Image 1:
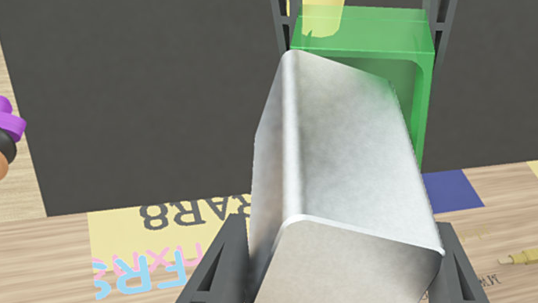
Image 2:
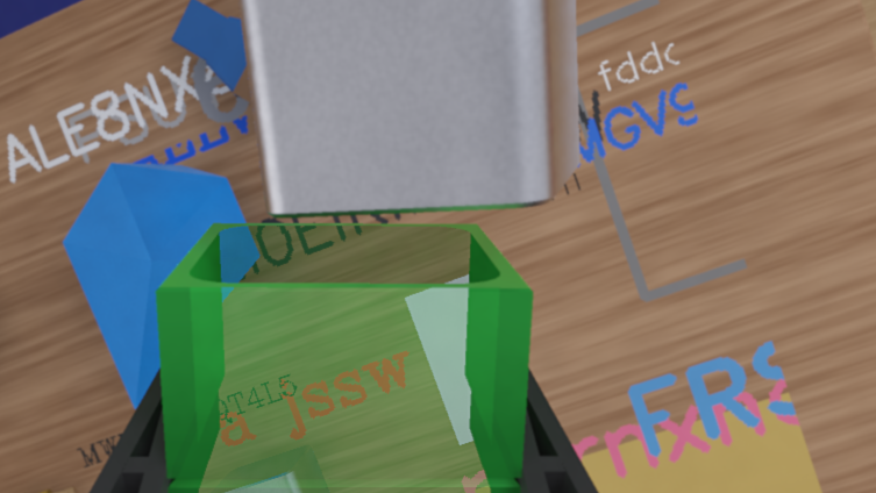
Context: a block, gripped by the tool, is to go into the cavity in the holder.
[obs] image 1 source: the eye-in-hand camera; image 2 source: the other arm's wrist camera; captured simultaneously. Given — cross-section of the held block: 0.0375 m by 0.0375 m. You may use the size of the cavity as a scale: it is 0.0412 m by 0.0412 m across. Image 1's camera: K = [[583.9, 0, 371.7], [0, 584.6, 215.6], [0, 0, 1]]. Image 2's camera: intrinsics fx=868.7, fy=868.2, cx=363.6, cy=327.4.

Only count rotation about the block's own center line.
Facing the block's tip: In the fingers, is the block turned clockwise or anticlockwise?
Anticlockwise
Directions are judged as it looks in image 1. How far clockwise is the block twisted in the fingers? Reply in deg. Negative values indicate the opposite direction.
19
